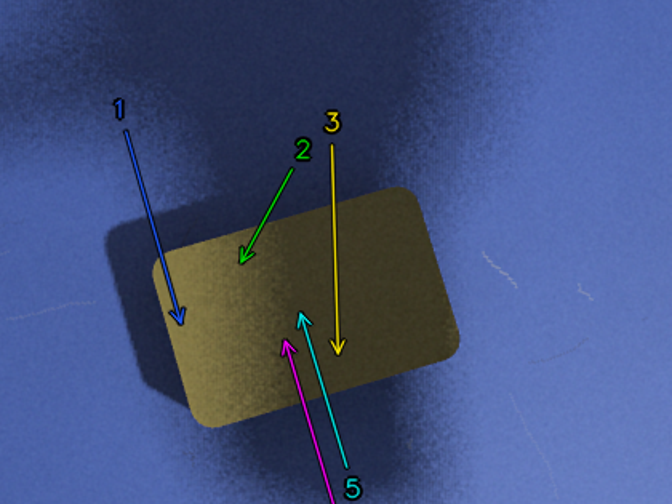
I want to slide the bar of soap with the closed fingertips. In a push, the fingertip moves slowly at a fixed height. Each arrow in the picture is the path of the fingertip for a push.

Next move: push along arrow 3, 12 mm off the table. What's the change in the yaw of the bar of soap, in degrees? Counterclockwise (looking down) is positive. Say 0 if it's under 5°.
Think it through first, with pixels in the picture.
The push goes from (331, 144) to (338, 353).
In the picture, it goes mostly down.
The center of mass is at (301, 305).
The push's line passes right of the center of mass.
Pushing down, right of the center of mass, turns it clockwise.
Answer: -51
